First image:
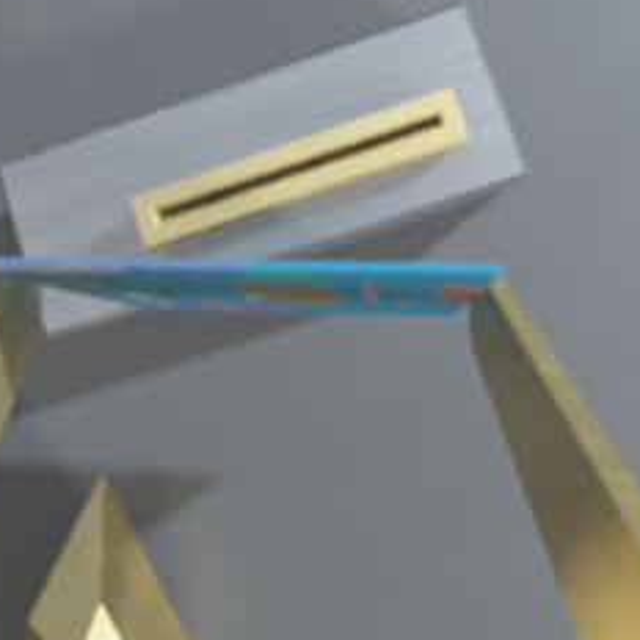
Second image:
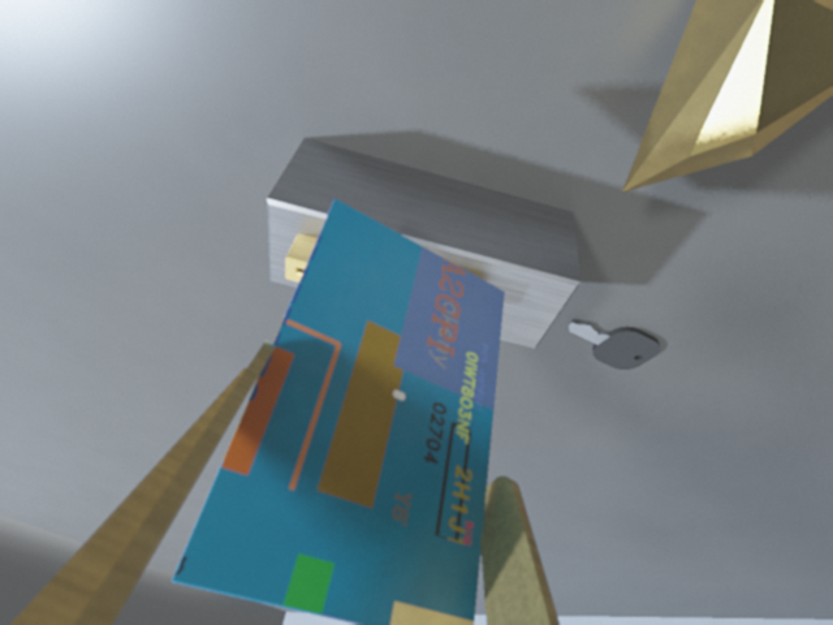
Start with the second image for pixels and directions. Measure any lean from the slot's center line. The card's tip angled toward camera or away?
toward
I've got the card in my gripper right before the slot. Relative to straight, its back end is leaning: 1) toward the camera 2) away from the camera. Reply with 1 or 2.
2
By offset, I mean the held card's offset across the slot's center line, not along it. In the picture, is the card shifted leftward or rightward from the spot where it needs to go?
It's shifted rightward.
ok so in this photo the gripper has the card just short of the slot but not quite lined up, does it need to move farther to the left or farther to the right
farther to the left
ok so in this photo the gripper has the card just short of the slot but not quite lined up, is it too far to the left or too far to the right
too far to the right
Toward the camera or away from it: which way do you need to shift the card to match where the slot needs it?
Away
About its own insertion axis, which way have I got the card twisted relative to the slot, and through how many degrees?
Clockwise, through 19 degrees.
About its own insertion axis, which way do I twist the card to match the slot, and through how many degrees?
Counterclockwise, through 19 degrees.
